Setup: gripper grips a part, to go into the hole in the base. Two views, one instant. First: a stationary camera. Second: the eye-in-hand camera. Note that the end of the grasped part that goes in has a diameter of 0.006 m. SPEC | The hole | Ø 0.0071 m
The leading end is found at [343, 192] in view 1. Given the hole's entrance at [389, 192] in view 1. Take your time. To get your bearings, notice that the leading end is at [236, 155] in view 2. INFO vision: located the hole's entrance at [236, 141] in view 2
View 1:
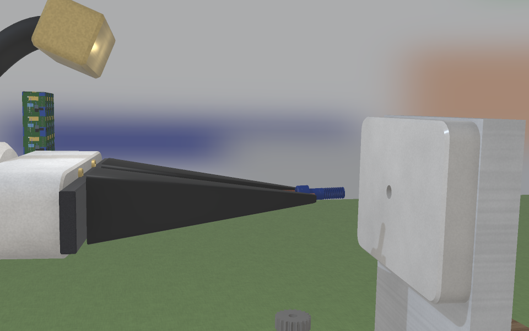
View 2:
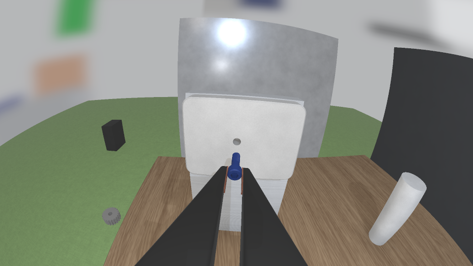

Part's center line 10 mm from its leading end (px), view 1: [324, 193]
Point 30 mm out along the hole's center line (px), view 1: [331, 192]
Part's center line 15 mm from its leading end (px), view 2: [235, 167]
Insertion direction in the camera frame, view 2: [0.04, -0.37, 0.93]
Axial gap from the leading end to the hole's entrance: 24 mm
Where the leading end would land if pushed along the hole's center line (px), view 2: [237, 142]
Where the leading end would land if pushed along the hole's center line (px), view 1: [389, 192]

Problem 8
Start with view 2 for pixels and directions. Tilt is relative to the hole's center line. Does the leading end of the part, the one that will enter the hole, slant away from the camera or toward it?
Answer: toward

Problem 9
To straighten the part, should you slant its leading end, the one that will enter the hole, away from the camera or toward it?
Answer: away

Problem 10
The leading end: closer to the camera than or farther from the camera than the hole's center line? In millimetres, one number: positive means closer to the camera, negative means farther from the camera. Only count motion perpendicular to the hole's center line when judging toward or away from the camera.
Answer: 0
